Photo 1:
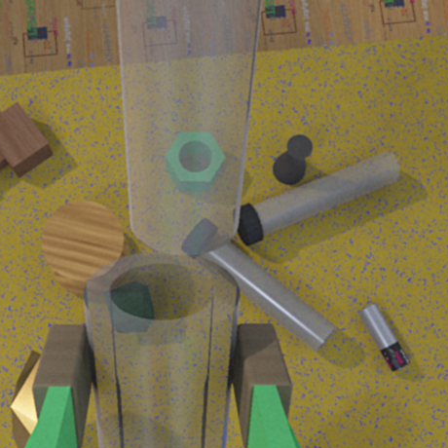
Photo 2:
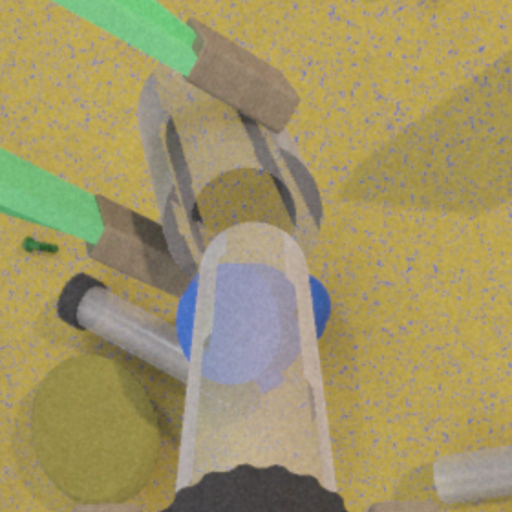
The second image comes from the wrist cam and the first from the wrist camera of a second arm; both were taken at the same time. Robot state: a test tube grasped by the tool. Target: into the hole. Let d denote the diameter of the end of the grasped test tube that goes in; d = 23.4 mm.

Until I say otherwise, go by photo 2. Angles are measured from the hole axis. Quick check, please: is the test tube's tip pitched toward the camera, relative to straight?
No
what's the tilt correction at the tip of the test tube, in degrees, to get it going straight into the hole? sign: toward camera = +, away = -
+9°
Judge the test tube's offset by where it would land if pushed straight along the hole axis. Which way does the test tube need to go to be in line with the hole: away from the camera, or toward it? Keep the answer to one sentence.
It needs to go toward the camera.
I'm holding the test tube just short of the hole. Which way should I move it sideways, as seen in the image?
Right.
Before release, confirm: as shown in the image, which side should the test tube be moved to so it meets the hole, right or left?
Right
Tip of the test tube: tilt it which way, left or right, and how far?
6° to the left
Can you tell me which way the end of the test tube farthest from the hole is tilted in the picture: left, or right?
Left
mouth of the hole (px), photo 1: x=161, y=289
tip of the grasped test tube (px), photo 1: x=184, y=224
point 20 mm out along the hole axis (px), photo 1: x=161, y=208
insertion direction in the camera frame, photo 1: [0.00, 0.78, 0.63]
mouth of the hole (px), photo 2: x=243, y=221
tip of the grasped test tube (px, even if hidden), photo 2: x=253, y=274
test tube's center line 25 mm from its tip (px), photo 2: x=254, y=317
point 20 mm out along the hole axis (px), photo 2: x=258, y=259
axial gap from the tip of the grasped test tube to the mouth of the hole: 15.1 mm
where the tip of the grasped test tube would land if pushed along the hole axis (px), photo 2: x=243, y=245
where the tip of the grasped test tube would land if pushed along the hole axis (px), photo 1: x=182, y=283
